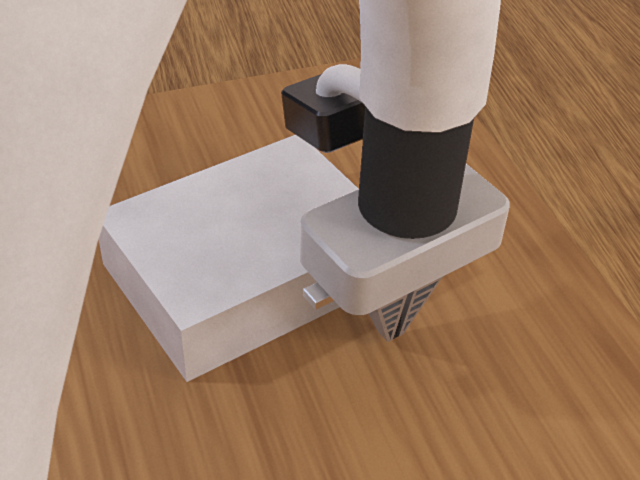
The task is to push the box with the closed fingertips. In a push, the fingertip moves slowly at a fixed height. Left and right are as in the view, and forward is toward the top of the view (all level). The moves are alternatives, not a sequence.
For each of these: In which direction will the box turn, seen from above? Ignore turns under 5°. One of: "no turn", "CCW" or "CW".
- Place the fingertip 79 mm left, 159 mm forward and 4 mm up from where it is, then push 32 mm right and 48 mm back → CW
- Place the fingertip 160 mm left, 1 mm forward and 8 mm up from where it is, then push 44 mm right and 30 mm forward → no turn
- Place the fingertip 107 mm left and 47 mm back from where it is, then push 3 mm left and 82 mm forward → CW
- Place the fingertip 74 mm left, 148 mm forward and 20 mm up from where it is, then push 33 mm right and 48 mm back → CW
